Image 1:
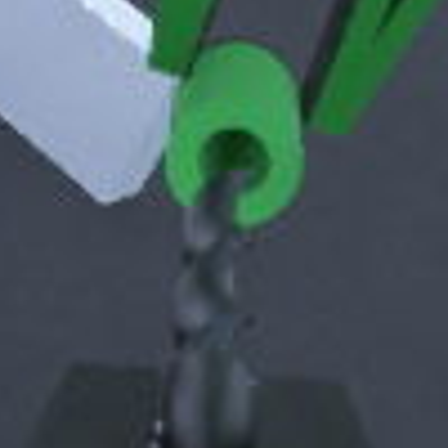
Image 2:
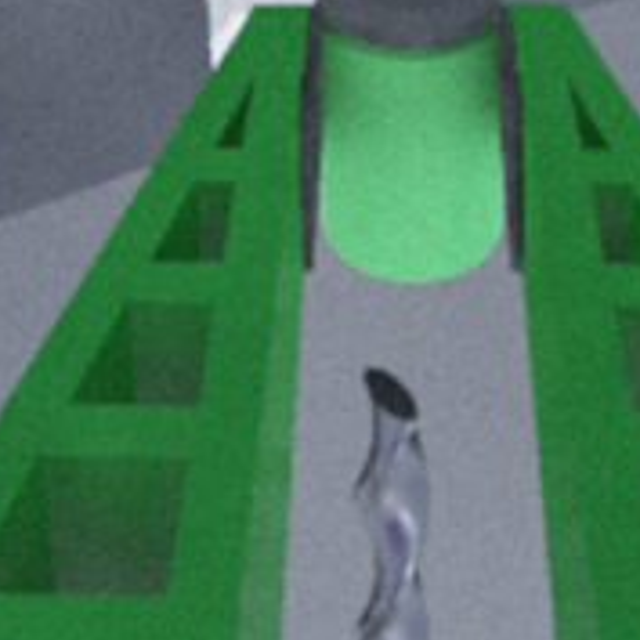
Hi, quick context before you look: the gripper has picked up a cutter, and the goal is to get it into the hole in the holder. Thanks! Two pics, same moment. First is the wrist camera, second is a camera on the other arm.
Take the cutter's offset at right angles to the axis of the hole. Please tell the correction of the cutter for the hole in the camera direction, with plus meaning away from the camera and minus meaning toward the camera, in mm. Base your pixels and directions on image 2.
+3 mm
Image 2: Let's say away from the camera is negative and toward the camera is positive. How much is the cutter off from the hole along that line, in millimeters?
+3 mm
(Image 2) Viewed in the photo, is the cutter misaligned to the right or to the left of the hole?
Left
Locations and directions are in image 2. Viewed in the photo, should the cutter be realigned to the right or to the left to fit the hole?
Right
